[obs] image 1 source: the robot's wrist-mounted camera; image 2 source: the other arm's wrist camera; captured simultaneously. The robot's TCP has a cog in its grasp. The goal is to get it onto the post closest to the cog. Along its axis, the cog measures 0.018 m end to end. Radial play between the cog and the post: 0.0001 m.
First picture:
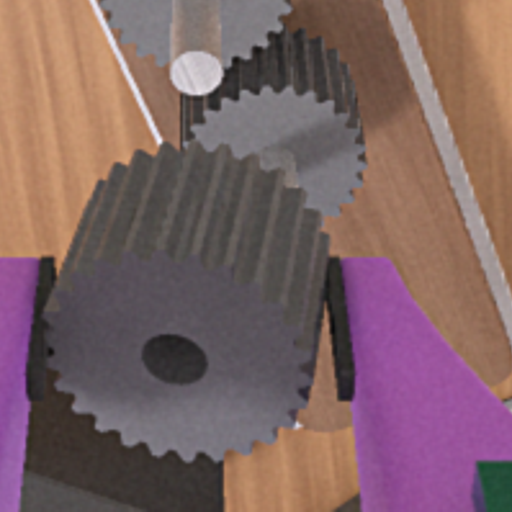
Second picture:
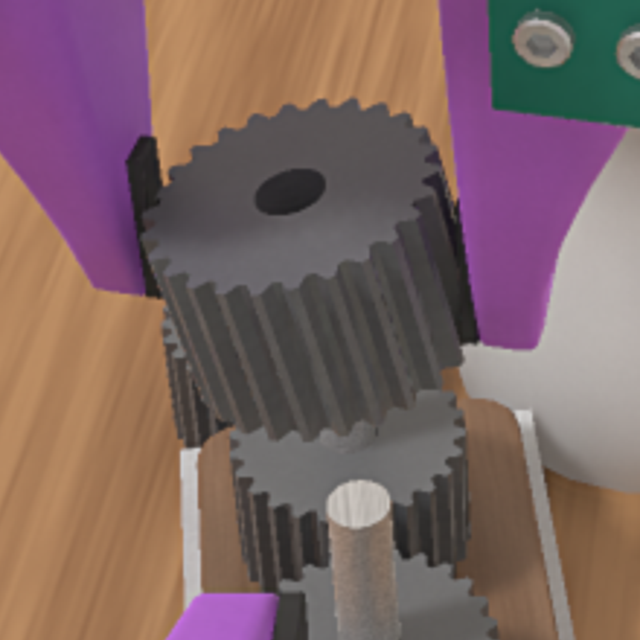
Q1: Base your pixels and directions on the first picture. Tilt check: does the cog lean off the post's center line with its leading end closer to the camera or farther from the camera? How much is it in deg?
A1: Closer, 1°
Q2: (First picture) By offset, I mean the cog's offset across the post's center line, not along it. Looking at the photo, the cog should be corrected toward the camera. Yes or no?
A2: Yes
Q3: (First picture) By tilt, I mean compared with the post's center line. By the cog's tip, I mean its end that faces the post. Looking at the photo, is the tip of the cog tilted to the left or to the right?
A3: To the right.
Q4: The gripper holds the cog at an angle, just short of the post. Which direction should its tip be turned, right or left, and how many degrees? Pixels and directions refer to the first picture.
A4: Left, 11 degrees
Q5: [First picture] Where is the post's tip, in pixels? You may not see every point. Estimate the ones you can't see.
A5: [196, 73]
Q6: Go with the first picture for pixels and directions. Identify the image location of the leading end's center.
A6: [206, 243]
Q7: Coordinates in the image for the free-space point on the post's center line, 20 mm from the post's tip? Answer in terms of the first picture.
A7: [197, 168]
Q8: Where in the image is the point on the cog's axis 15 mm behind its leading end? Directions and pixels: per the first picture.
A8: [180, 339]
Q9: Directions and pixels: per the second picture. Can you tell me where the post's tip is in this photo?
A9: [358, 503]
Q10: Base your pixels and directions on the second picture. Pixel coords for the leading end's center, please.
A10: [338, 336]
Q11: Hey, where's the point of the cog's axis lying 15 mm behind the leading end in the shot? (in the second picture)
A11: [298, 216]
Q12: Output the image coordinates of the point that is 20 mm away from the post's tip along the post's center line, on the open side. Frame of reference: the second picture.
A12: [347, 362]
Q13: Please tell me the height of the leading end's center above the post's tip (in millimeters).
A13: 27.8 mm
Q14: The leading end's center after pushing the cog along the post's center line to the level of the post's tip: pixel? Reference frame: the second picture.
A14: [355, 537]
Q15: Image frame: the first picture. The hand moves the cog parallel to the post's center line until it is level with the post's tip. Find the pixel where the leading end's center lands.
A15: [204, 102]
